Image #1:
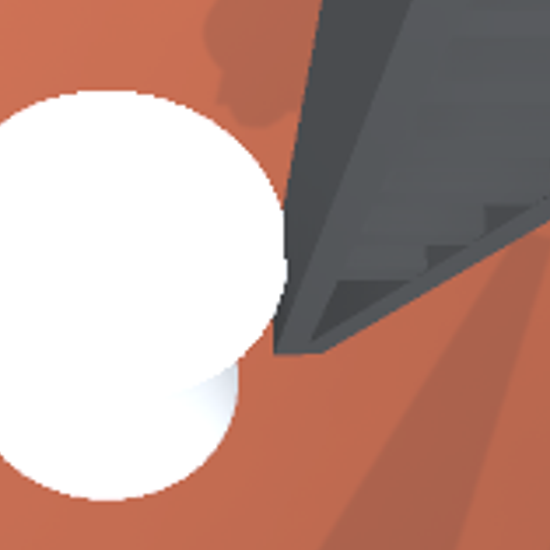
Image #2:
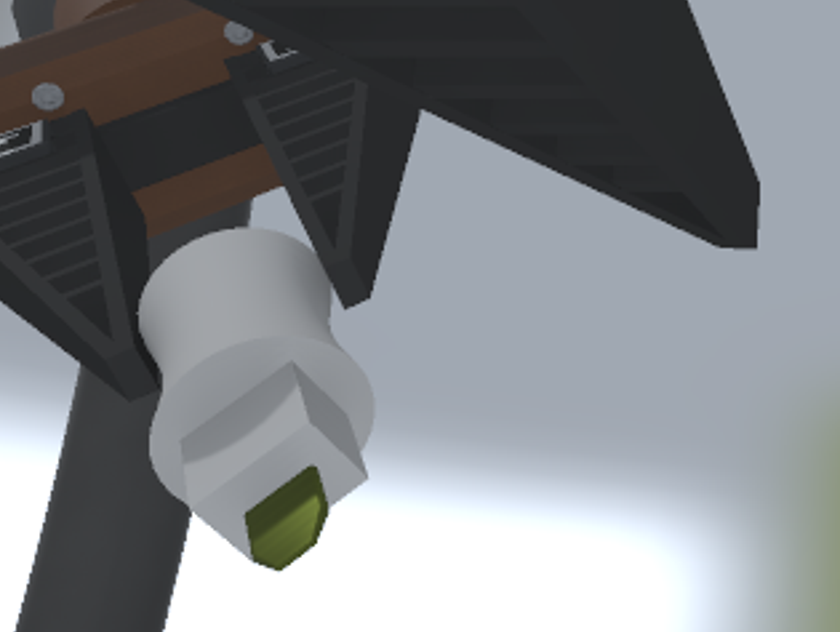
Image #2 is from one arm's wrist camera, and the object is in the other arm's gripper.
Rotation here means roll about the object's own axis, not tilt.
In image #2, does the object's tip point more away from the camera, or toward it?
Toward

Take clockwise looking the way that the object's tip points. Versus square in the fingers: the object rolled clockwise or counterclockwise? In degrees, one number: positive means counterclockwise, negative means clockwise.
-15.1

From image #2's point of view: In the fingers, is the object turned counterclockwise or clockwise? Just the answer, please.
Counterclockwise

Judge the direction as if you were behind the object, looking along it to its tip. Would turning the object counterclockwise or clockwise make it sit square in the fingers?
Counterclockwise
